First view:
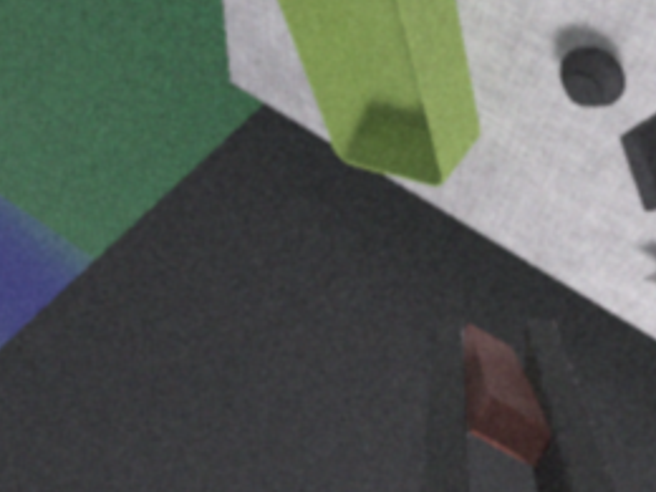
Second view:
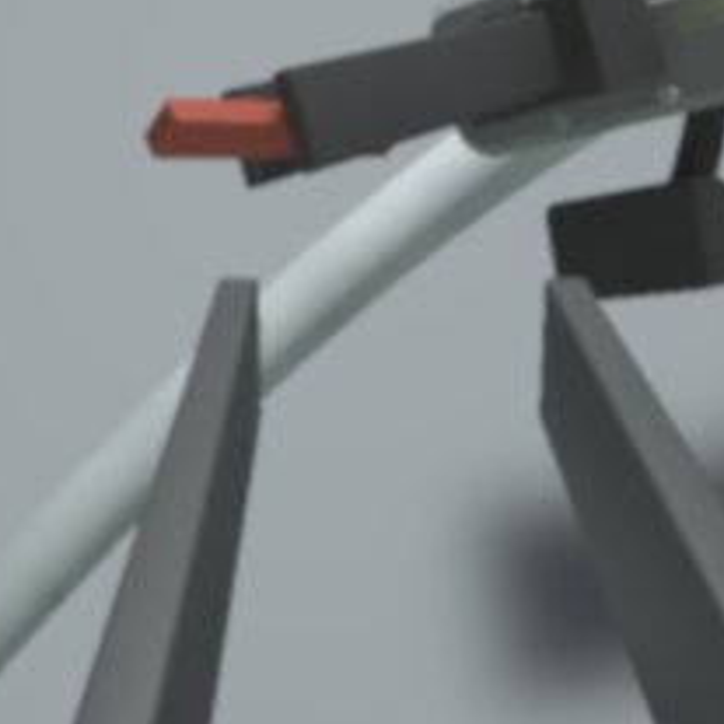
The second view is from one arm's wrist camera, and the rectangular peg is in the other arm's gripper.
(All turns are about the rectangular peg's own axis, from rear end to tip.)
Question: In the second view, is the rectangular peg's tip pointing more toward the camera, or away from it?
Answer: toward
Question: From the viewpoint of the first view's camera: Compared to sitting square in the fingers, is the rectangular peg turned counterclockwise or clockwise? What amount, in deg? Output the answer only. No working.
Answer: 30° clockwise
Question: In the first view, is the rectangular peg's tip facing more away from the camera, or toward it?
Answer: away
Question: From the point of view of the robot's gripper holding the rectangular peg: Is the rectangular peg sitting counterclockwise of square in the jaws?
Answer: no
